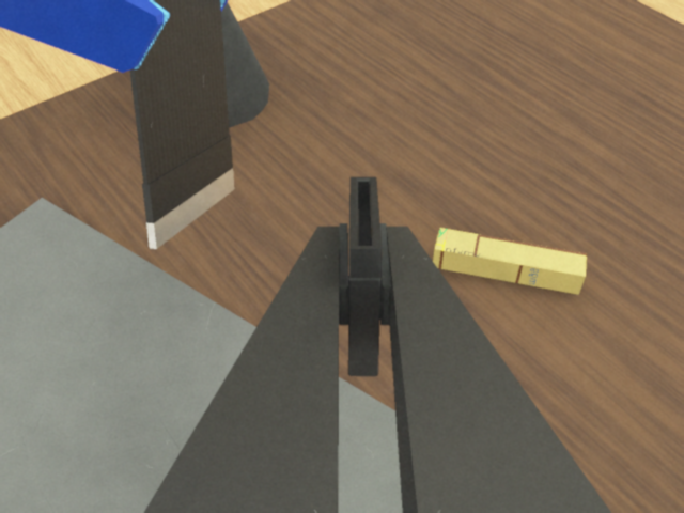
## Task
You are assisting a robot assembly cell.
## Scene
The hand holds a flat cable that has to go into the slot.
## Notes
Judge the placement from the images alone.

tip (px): (196, 215)
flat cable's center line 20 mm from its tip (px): (185, 93)
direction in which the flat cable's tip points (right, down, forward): [0.01, 0.92, 0.40]
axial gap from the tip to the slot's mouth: 1.5 mm
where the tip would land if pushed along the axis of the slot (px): (196, 224)
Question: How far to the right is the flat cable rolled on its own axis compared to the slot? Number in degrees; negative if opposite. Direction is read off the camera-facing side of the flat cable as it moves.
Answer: -15
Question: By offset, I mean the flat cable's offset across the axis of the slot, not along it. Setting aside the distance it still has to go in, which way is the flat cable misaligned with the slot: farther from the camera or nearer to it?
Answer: Nearer
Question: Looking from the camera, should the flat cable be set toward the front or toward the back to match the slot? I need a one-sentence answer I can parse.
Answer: It should be set toward the back.
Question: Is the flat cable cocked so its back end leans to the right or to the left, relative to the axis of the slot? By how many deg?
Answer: 0°
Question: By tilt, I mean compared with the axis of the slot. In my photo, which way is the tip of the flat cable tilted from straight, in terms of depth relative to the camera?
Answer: Toward the camera
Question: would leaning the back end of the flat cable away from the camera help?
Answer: no
